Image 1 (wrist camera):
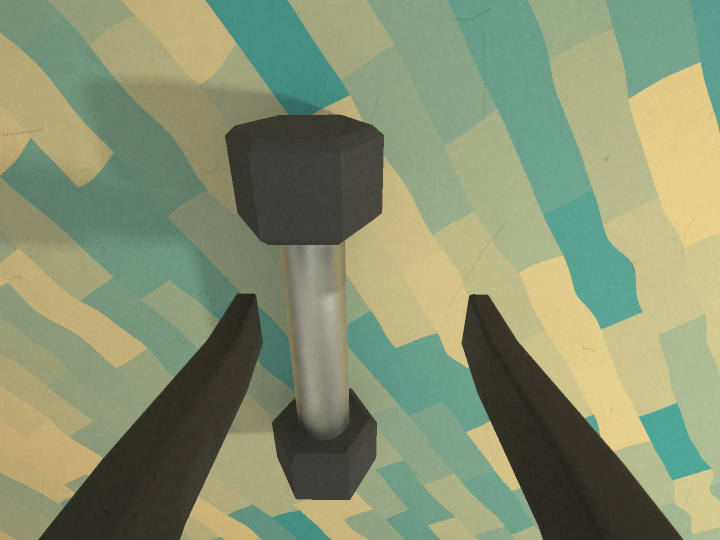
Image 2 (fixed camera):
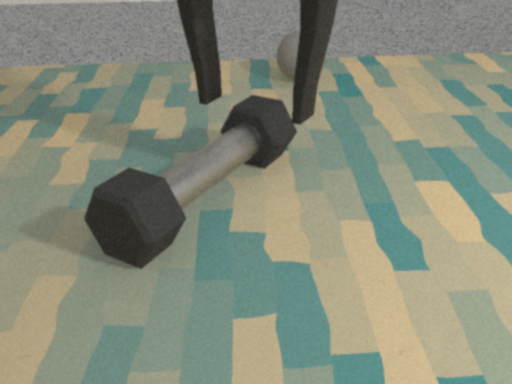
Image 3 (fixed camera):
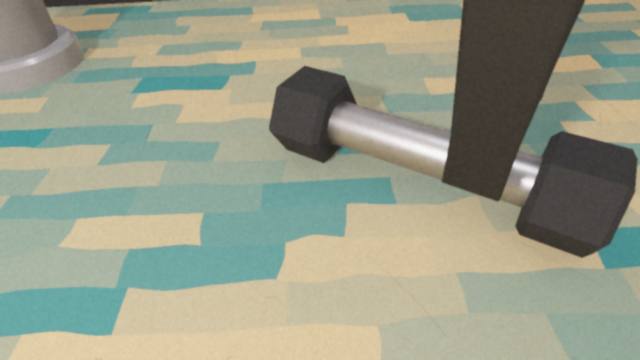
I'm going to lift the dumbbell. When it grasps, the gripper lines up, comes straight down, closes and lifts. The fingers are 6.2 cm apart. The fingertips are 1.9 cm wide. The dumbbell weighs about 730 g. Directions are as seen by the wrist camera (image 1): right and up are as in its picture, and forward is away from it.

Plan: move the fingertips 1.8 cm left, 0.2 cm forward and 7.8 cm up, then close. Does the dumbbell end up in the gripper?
No.
